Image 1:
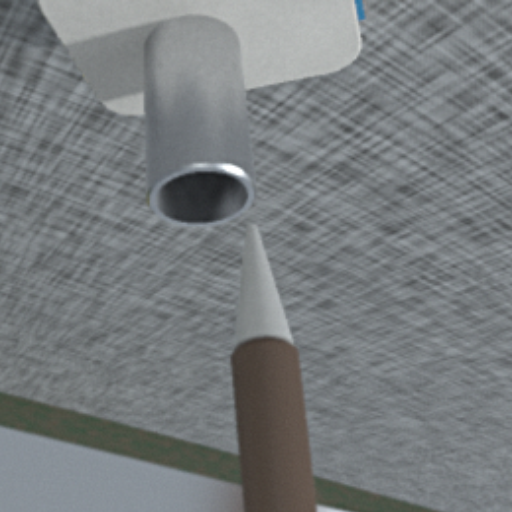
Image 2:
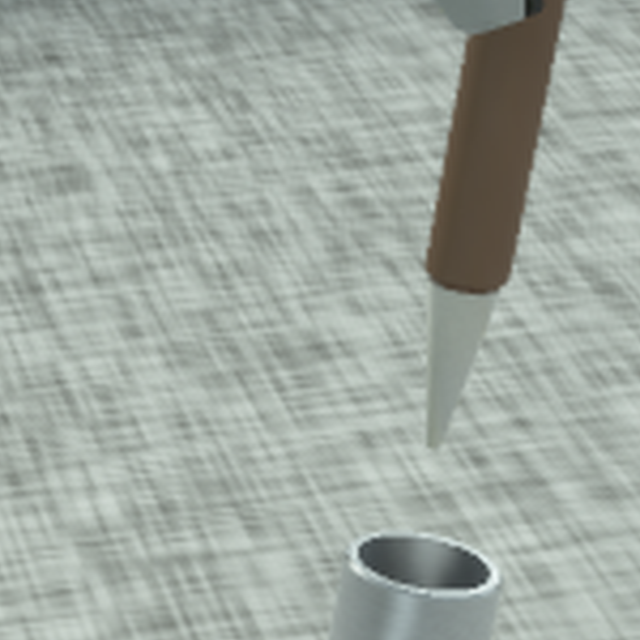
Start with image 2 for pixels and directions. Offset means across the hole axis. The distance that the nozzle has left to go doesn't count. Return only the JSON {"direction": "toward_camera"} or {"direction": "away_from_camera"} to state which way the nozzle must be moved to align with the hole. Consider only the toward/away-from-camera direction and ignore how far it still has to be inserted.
{"direction": "toward_camera"}
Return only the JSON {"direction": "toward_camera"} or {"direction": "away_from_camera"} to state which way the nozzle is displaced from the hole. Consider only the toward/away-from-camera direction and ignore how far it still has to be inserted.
{"direction": "away_from_camera"}
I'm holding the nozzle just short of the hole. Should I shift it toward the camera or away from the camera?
I should shift it toward the camera.
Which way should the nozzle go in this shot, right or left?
It should go right.
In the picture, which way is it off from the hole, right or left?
left
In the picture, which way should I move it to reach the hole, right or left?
right
